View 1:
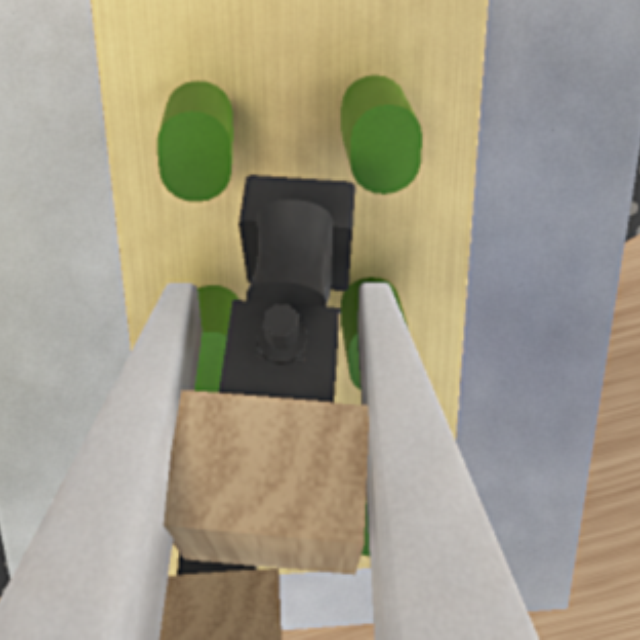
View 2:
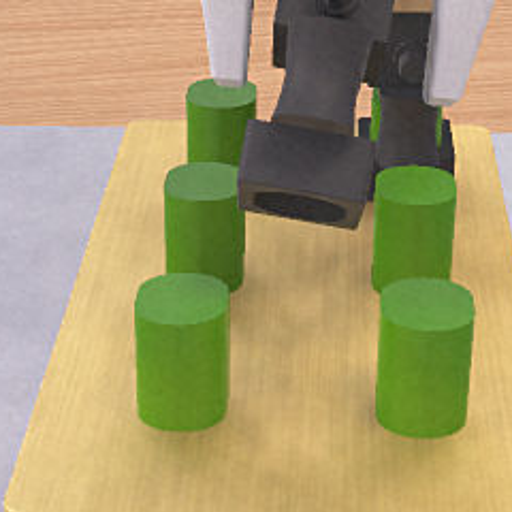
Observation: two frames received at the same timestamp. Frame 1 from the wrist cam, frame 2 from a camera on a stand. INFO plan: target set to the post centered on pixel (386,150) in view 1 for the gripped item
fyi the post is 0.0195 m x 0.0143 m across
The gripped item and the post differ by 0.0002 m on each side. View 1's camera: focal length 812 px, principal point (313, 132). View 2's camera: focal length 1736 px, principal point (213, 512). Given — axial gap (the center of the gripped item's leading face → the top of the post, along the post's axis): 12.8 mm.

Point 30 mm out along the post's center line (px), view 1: (414, 223)
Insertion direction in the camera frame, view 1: [-0.07, -0.38, 0.92]
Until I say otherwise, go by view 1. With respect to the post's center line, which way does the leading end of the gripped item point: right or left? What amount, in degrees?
Right, 15°
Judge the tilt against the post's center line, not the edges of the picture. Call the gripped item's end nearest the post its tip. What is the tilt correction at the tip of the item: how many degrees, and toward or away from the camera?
29° away from the camera
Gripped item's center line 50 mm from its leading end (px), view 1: (270, 502)
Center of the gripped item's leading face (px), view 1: (301, 212)
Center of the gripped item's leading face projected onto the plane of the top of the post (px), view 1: (297, 182)
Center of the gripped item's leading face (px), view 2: (299, 207)
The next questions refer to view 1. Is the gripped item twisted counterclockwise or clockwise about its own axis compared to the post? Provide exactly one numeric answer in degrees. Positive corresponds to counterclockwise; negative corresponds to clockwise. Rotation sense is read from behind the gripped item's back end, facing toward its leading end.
-1
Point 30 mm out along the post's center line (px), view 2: (178, 109)
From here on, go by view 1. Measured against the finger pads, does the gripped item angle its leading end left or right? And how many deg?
Right, 5°
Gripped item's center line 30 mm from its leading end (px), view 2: (334, 14)
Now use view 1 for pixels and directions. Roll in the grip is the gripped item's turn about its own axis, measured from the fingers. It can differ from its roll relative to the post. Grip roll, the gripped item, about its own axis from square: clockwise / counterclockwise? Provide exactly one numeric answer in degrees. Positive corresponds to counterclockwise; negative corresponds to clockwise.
0
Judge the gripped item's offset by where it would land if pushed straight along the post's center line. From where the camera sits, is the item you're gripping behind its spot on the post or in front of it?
Behind
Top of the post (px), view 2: (181, 298)
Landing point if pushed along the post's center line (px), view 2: (297, 284)
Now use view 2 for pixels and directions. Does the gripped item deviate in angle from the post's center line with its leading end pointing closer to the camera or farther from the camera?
Closer
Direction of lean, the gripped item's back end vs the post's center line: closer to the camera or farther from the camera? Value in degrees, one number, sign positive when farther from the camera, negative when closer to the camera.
+31
